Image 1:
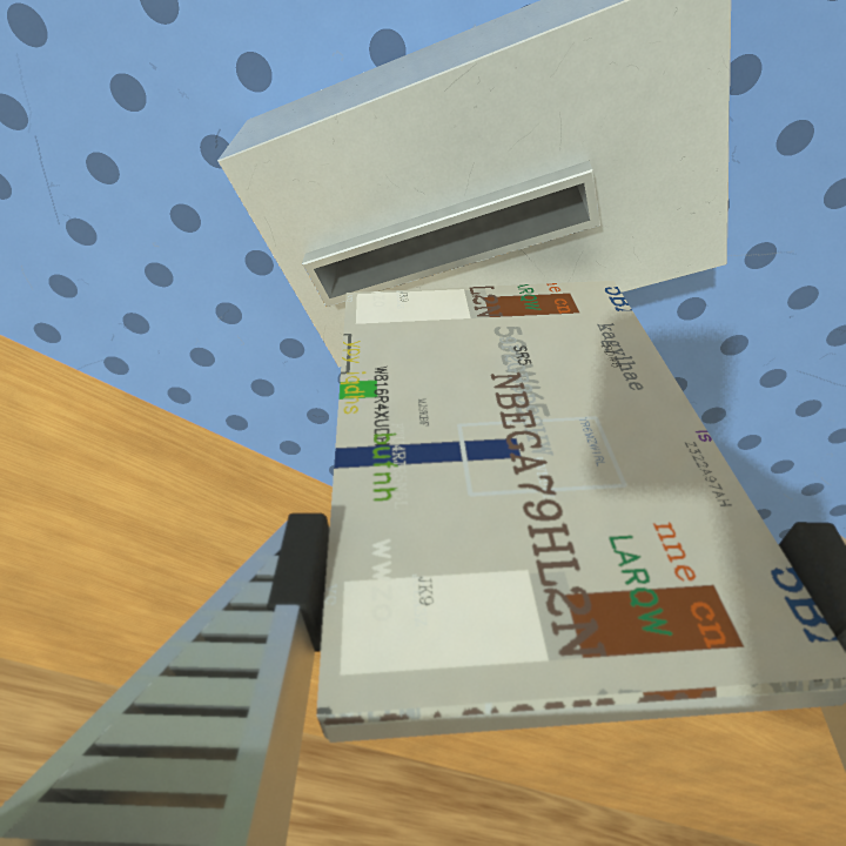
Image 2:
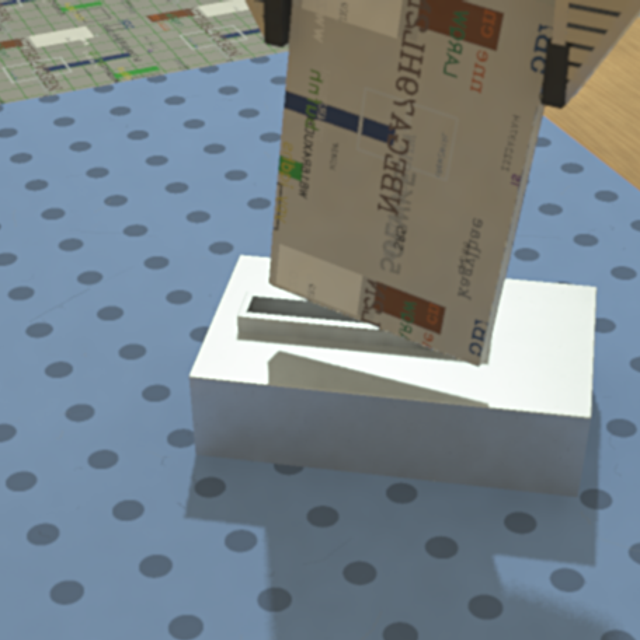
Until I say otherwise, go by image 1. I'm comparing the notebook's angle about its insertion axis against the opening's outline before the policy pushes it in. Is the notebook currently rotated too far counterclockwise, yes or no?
No.

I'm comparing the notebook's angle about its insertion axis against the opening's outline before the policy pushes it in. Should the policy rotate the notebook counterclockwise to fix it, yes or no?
Yes.

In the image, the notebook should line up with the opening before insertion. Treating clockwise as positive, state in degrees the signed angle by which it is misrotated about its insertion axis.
+19°

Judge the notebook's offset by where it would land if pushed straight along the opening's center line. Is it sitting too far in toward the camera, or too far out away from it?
Too far out away from it

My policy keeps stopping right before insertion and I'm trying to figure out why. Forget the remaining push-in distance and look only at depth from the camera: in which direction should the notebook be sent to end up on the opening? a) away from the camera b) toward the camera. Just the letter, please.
b

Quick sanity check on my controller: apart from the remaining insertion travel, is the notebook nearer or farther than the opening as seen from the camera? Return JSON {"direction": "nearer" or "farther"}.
{"direction": "farther"}

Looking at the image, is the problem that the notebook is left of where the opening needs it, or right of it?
It's right of it.

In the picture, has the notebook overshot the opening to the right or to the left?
It has overshot to the right.

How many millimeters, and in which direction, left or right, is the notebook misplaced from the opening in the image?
9.0 mm, right

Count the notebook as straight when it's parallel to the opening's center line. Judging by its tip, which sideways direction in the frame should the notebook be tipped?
Right

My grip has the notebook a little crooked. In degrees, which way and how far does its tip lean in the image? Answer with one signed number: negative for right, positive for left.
6°

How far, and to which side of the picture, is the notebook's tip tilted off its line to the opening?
6° to the left

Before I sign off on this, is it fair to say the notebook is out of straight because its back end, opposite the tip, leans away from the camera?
No

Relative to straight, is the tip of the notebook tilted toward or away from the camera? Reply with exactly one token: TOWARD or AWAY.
AWAY

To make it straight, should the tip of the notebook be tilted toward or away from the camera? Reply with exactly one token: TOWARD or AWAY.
TOWARD
